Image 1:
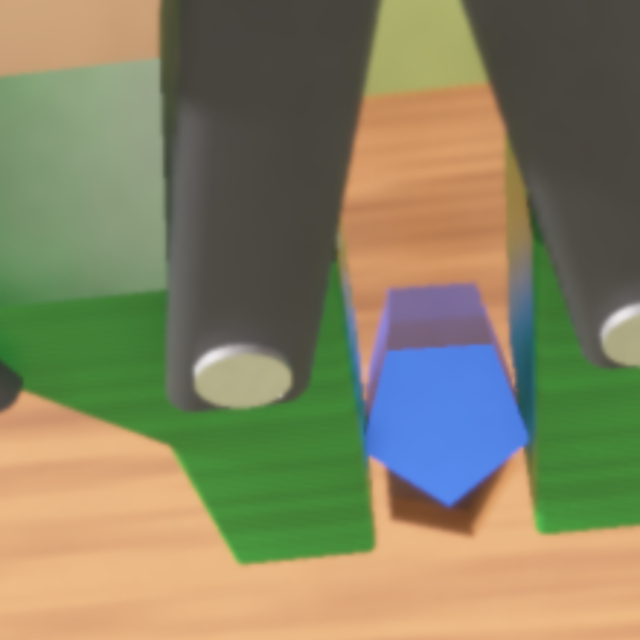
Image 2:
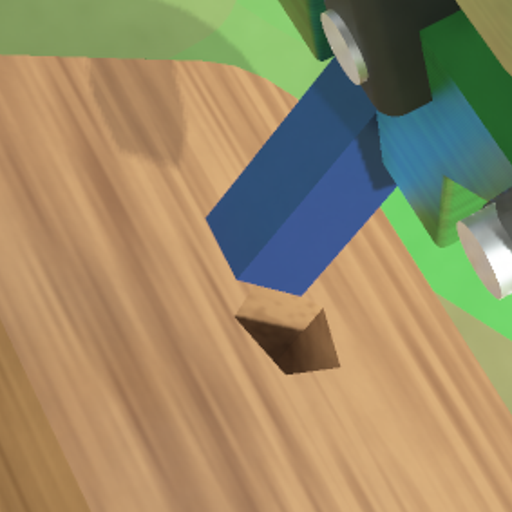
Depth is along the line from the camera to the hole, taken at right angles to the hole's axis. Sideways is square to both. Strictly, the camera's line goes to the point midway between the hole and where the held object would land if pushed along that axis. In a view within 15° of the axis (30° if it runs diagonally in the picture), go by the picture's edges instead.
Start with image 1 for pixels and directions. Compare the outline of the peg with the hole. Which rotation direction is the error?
Clockwise

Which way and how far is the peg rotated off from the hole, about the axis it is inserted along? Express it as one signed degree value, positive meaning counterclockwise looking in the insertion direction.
-20°

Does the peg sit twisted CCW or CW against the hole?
It sits twisted 20° CW.

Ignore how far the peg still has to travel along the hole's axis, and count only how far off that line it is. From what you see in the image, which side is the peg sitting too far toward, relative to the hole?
The left

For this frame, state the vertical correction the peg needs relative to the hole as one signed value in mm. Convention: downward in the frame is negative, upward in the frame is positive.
-11.2 mm

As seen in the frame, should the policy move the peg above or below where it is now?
Below
